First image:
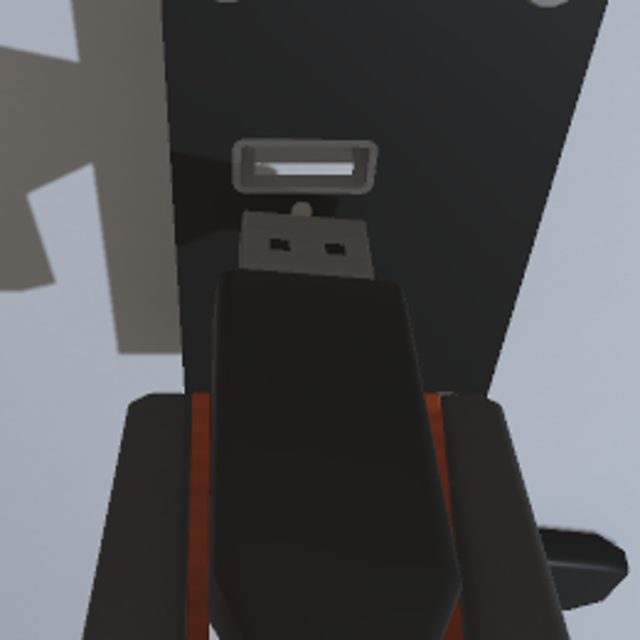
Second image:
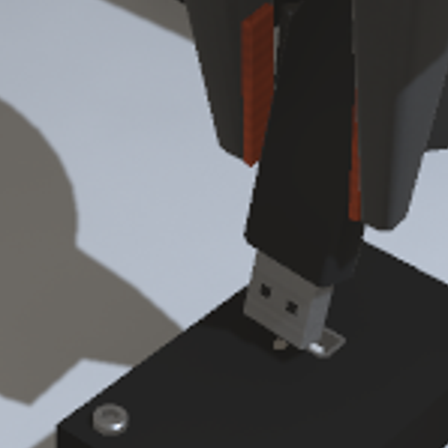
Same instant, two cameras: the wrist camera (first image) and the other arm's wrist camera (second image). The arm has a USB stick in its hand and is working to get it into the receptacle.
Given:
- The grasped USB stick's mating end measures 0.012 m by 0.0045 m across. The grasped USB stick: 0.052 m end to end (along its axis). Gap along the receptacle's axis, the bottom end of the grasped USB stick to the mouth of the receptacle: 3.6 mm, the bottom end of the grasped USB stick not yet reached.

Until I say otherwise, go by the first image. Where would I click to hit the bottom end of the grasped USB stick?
[301, 234]

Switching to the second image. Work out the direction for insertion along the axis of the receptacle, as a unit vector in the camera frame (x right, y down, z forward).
[-0.06, 0.65, 0.76]

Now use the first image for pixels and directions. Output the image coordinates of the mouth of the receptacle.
[304, 166]

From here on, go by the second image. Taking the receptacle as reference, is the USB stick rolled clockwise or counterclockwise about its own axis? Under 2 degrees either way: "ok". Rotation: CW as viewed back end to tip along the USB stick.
clockwise

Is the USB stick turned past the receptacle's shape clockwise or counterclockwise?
clockwise

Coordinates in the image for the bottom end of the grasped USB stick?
[280, 327]

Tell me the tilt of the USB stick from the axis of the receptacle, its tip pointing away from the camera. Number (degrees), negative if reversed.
-8

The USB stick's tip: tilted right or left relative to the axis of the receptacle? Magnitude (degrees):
left, 5 degrees

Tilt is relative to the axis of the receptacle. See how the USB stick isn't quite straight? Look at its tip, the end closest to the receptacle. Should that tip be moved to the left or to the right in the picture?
Right

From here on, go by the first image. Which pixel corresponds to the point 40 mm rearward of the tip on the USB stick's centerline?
[327, 537]

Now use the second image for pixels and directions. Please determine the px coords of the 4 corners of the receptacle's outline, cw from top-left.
[259, 319], [278, 305], [341, 340], [323, 355]

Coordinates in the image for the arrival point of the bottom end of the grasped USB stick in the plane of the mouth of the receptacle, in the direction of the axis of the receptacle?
[278, 345]

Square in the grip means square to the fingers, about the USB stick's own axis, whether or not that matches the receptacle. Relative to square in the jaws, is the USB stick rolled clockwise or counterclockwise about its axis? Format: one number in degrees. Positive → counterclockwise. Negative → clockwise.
-5

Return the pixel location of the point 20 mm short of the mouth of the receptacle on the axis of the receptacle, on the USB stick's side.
[314, 222]

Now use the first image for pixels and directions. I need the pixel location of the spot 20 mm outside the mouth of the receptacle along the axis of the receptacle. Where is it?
[313, 318]

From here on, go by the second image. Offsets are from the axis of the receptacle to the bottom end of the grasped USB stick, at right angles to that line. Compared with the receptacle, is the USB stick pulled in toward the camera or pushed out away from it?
Pulled in

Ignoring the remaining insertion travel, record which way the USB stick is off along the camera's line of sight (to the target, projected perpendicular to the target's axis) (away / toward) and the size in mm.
Toward, 4 mm

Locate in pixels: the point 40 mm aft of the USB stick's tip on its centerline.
[339, 78]

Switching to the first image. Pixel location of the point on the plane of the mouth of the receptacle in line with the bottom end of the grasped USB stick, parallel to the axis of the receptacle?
[300, 210]

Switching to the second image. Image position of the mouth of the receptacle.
[300, 329]

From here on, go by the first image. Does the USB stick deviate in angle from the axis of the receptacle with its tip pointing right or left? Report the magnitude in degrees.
left, 1 degree

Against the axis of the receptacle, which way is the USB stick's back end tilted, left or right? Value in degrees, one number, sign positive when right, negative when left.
1
